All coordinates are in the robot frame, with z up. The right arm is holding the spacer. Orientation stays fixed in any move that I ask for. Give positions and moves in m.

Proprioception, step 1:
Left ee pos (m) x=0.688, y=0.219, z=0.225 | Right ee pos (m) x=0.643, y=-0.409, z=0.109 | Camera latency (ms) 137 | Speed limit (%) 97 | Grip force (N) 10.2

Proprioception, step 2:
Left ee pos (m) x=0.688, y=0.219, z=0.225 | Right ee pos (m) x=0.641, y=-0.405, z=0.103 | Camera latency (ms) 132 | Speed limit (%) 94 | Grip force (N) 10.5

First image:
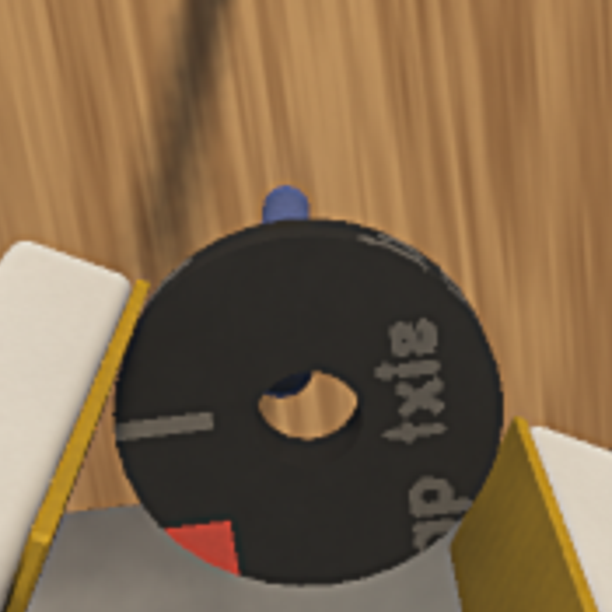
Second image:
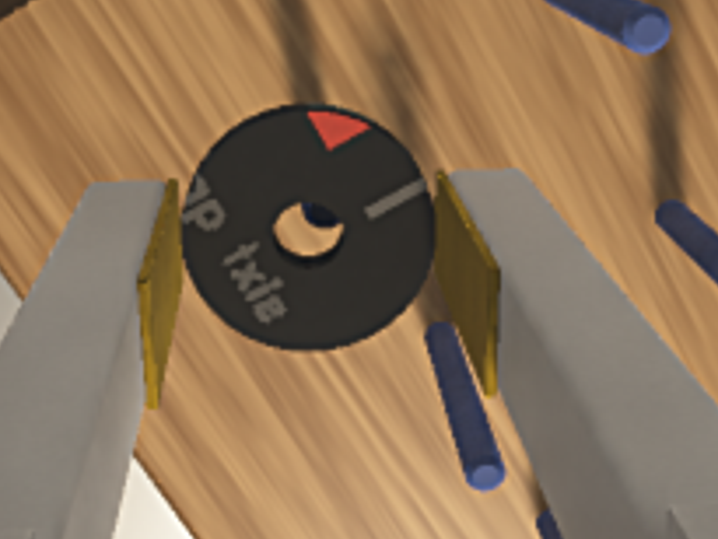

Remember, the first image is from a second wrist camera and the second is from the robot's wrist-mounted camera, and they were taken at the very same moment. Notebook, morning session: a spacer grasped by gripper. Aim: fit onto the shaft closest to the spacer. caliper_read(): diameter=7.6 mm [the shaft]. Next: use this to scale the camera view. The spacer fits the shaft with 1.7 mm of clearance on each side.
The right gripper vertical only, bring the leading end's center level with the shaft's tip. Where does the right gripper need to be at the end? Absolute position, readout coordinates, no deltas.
x=0.641, y=-0.405, z=0.099
